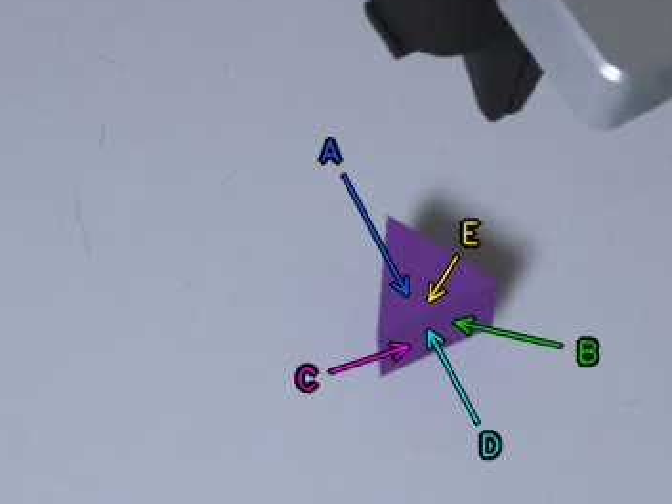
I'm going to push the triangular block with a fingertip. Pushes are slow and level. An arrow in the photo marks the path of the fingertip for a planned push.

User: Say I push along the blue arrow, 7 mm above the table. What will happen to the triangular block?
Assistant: It slides along with almost no turn.
